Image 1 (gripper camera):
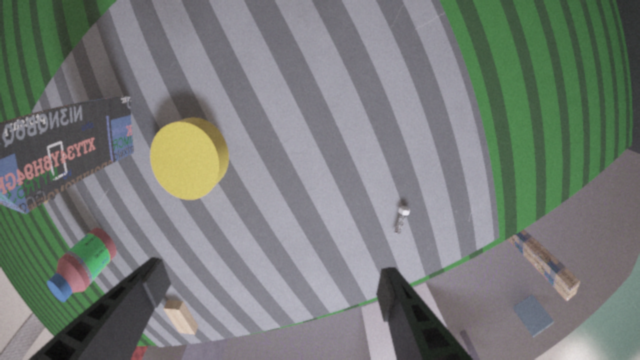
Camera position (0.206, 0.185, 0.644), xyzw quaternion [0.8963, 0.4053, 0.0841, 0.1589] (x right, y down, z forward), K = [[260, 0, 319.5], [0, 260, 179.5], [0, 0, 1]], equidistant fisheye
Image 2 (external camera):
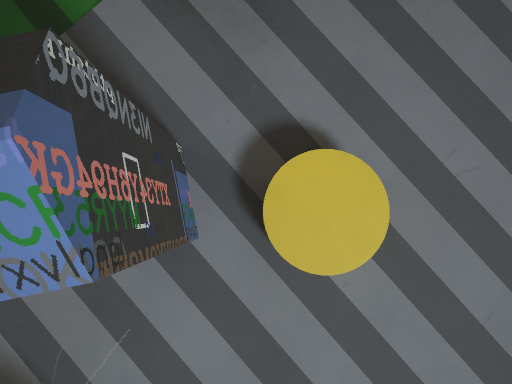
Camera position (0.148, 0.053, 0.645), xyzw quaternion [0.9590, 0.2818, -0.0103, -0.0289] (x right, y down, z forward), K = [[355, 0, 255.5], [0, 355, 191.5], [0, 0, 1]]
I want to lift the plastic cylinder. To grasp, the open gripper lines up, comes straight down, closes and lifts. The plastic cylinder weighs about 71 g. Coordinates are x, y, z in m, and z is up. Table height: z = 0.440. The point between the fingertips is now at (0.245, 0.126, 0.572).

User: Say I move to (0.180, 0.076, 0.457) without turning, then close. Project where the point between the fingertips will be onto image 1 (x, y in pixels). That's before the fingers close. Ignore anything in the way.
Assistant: (191, 159)

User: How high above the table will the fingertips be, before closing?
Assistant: 0.017 m

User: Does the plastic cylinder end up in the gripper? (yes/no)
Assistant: yes

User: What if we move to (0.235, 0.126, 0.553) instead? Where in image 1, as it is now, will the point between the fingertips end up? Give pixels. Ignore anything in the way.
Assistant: (255, 237)

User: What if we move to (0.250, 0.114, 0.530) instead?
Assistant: (269, 243)

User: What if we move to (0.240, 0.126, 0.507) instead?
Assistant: (278, 201)

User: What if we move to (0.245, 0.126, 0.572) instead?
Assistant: (267, 282)
